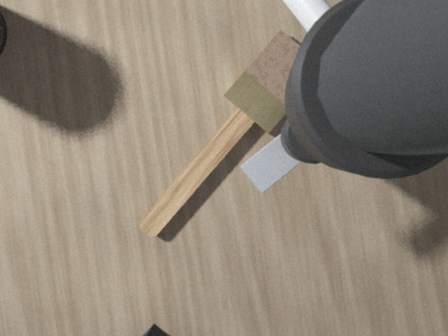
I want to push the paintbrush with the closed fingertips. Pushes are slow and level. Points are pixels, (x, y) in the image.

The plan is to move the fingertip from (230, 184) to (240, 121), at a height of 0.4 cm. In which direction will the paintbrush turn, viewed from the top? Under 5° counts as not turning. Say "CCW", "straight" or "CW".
CW
